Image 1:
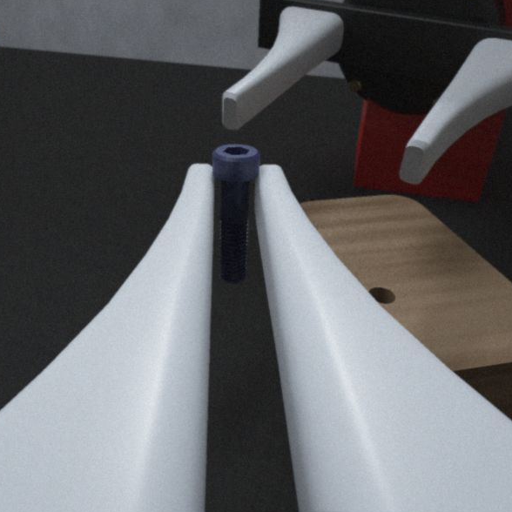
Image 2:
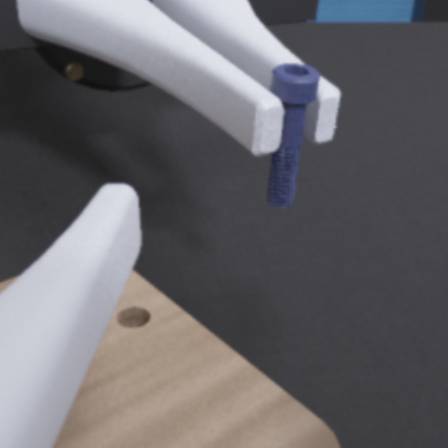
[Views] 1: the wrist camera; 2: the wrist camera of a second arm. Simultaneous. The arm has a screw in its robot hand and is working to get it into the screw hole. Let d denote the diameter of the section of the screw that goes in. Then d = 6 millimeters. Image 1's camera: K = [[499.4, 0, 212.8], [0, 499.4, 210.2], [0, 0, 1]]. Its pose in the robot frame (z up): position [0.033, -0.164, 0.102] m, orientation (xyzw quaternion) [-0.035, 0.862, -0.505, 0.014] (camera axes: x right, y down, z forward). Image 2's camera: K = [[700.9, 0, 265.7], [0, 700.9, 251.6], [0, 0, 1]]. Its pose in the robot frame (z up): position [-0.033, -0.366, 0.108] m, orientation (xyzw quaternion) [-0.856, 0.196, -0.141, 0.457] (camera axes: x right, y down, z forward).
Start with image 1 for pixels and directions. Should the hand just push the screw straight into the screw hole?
No. Swing the screw's back end 3.3 degrees towards the camera, pivoting on its bottom. Shift the screw 0.034 m right and 0.018 m away from the camera. Then slide it straight in.
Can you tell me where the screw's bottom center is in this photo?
(232, 276)
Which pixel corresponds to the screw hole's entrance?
(381, 295)
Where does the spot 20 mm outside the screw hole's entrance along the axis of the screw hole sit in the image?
(397, 225)
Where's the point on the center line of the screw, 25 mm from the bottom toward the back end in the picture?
(235, 170)
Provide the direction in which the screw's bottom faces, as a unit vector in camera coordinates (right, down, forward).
[-0.01, 0.90, 0.44]
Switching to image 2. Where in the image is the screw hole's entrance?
(133, 317)
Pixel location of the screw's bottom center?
(279, 201)
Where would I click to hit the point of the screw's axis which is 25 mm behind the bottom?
(293, 91)
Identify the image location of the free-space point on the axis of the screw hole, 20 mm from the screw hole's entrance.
(129, 226)
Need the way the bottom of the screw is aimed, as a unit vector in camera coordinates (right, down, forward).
[-0.10, 0.81, 0.58]
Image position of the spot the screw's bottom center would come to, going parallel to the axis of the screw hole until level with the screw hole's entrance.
(276, 247)
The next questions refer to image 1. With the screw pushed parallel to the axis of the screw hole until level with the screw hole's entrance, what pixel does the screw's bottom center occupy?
(230, 317)
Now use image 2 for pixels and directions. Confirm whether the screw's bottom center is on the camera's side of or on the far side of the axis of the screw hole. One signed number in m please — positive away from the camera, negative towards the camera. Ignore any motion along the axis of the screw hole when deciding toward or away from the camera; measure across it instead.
0.026
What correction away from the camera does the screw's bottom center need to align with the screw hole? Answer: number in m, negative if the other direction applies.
-0.026
